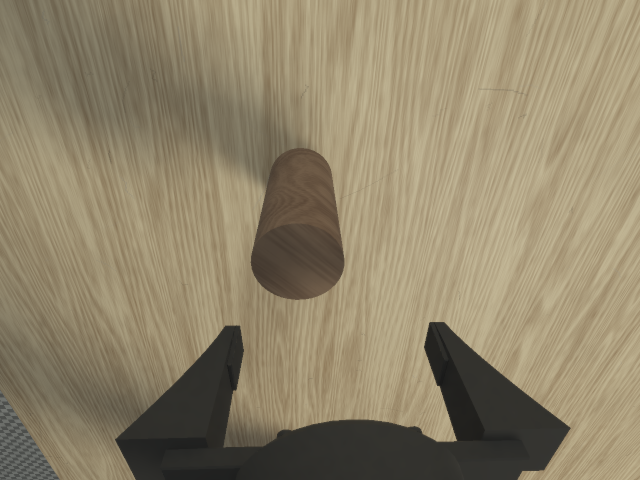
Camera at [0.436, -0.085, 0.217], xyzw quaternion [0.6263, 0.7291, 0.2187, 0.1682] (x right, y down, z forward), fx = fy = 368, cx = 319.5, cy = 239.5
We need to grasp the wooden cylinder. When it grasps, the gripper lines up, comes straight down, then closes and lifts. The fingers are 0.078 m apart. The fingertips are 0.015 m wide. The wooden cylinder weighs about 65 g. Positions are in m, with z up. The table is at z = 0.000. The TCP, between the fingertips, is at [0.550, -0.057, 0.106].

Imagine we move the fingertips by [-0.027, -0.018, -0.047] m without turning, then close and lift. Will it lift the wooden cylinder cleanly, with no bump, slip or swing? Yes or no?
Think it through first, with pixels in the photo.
Open fingertips: [221, 222] and [381, 220]
Their height above the table: 0.059 m
Way in: clear.
The fingers overlap it by 0.033 m from their tips.
Width at the pads: 0.038 m
Once gripped, the pads press on it head-on.
Weight: about 65 g
Center of mass: [299, 212], 0.002 m horizontally from the middle of where it's gripped
The pads can hold that.
Answer: Yes

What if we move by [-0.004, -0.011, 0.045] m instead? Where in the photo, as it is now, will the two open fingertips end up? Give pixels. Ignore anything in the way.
[185, 437] and [436, 431]

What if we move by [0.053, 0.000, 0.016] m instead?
[231, 445] and [400, 440]

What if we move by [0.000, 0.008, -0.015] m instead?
[264, 315] and [433, 312]

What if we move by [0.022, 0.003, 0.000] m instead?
[246, 372] and [417, 368]
